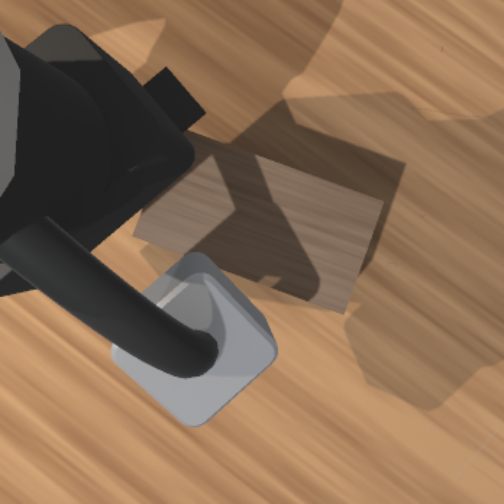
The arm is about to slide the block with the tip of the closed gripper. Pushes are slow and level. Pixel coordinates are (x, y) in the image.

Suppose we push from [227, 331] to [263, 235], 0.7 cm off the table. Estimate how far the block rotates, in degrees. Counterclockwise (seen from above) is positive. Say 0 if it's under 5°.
0
